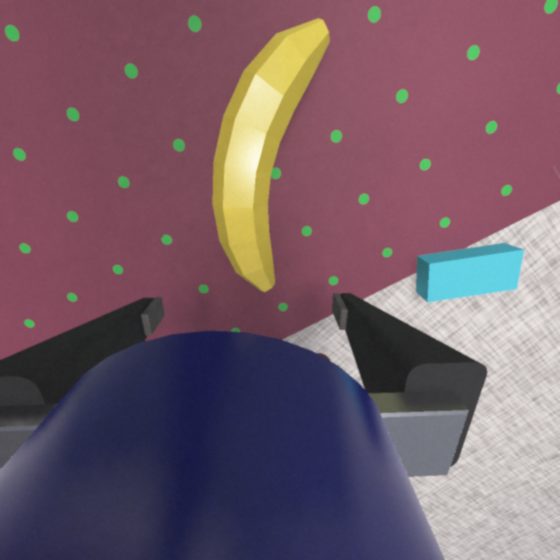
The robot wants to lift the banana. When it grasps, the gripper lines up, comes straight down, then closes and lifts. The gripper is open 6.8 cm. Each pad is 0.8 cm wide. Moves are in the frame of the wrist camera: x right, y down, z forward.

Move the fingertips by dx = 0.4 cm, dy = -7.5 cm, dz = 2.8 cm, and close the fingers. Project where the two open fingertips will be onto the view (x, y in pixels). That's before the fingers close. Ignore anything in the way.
[194, 151] and [329, 150]

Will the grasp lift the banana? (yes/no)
yes

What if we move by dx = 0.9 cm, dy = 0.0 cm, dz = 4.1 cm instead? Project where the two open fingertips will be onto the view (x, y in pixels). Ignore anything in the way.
[211, 299] and [335, 296]

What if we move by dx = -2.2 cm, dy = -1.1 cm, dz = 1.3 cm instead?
[127, 278] and [279, 275]

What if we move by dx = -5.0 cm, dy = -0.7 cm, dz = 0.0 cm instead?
[39, 289] and [209, 285]

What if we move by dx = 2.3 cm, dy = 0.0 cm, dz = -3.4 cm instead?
[197, 316] and [432, 310]
